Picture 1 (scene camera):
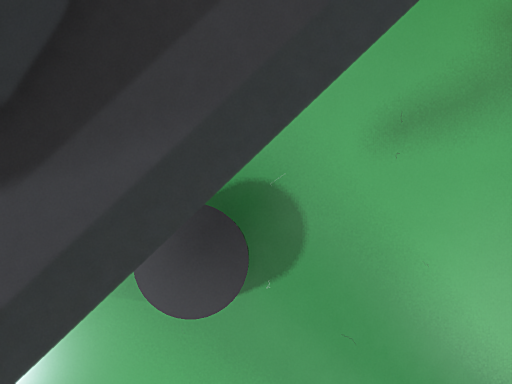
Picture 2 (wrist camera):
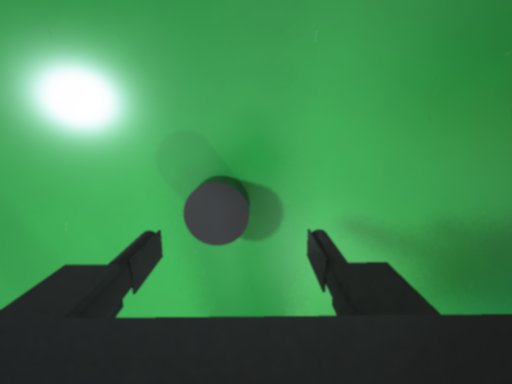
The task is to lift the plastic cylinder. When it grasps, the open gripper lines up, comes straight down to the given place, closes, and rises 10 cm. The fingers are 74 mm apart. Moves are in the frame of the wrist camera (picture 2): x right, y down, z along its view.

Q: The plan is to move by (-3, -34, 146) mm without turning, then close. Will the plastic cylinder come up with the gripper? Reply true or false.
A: false

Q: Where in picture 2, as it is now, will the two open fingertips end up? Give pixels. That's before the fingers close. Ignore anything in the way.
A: (206, 183) and (278, 183)

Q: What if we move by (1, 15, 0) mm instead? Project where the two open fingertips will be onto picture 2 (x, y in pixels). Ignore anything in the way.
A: (164, 273) and (309, 272)

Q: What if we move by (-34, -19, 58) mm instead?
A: (141, 202) and (245, 201)
